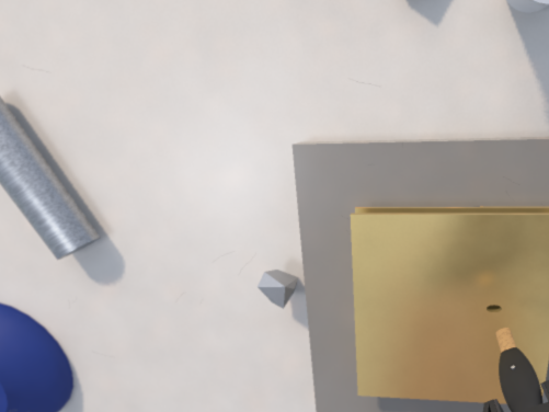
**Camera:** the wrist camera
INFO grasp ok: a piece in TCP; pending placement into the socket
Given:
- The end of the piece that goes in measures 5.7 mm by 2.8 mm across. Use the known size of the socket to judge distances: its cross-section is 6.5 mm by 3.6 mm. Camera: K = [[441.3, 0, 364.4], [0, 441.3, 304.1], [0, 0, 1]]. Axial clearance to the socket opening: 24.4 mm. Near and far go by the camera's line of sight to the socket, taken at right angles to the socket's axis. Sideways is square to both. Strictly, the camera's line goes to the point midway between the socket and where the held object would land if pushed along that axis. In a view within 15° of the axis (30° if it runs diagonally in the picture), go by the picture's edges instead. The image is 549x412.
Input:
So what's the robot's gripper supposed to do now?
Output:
Tilt the piece's tail end 7.3 degrees toward the camera, pivoting on its tip. Twist it 26.9 degrees clockwise, as seen from its tail end. Move the piece 1 mm left and 2 mm away from the camera. Then slide it straight in.

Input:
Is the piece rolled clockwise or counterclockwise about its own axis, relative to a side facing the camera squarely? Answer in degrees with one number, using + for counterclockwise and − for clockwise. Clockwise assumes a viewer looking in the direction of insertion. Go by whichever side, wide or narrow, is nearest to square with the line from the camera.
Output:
6.5
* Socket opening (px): x=493, y=308
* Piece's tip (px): x=502, y=331
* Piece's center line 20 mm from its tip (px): x=513, y=364
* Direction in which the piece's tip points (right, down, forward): [0.09, -0.51, 0.85]
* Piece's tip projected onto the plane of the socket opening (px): x=494, y=305
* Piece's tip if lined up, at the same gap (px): x=502, y=335
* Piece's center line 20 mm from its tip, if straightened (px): x=511, y=358
